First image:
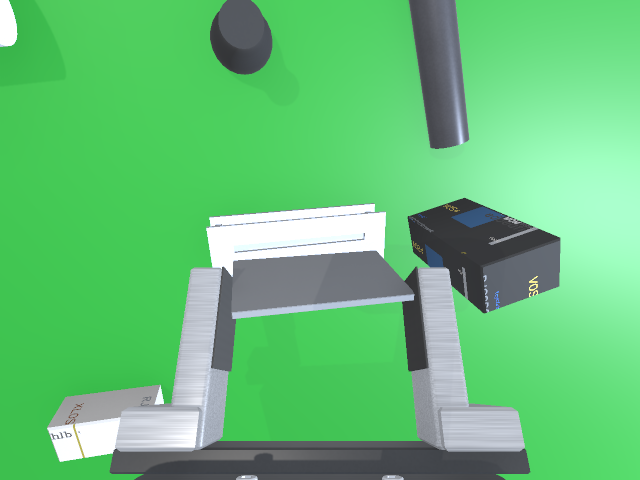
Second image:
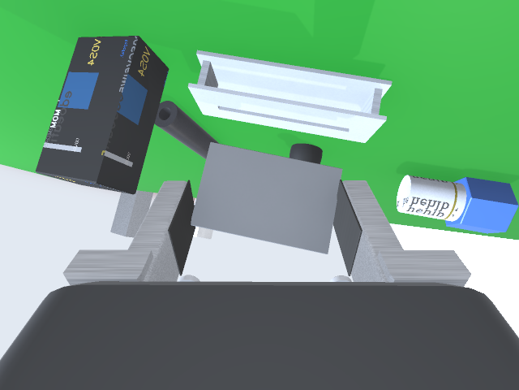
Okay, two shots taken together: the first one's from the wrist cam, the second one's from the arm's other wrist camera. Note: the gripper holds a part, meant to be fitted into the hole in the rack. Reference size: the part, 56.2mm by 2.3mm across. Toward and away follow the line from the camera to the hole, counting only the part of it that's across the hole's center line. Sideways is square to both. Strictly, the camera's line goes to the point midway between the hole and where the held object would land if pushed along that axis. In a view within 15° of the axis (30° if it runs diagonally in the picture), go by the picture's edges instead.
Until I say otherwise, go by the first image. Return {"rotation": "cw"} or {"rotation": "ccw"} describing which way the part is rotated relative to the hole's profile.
{"rotation": "cw"}

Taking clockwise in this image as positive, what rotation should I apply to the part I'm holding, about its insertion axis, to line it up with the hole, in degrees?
-2°

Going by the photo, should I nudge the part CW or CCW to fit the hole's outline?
Nudge it 2° CCW.
